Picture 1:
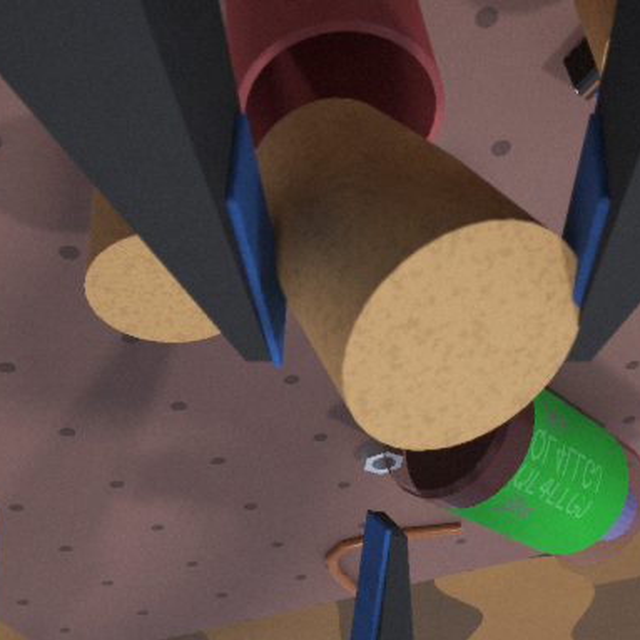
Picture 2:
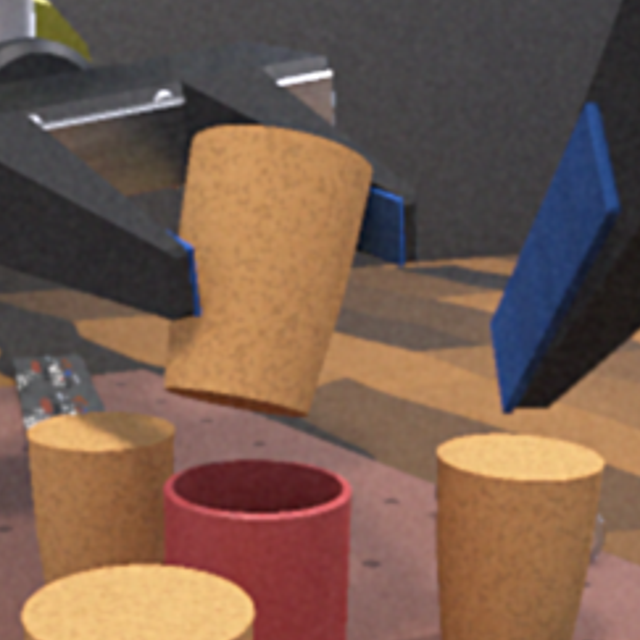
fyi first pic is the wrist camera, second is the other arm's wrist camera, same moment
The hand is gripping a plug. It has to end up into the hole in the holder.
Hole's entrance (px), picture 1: (341, 116)
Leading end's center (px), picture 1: (328, 181)
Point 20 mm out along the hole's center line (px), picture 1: (358, 203)
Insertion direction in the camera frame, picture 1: [-0.17, -0.82, 0.55]
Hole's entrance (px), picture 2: (257, 485)
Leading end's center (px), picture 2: (235, 402)
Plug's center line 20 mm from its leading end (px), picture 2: (256, 291)
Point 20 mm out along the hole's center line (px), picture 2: (258, 377)
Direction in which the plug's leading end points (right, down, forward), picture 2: [-0.19, 0.98, -0.04]
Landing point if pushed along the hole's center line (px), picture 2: (235, 486)
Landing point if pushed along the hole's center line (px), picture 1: (317, 114)
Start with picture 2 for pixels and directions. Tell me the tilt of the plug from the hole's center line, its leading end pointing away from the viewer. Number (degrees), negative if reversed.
-19
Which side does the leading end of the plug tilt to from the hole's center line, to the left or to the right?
Left
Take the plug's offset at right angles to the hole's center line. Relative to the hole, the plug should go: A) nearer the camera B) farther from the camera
B
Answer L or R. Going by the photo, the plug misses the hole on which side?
L
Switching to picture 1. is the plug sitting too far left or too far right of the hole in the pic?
too far left
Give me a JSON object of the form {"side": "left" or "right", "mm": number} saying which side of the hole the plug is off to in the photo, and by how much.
{"side": "left", "mm": 3.9}
